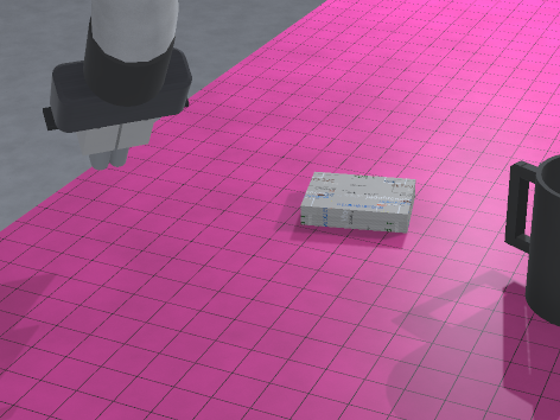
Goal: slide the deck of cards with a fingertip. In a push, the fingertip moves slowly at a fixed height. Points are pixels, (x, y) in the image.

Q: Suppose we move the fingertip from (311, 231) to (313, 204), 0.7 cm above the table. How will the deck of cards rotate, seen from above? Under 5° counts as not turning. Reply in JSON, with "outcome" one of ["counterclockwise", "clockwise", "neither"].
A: {"outcome": "clockwise"}
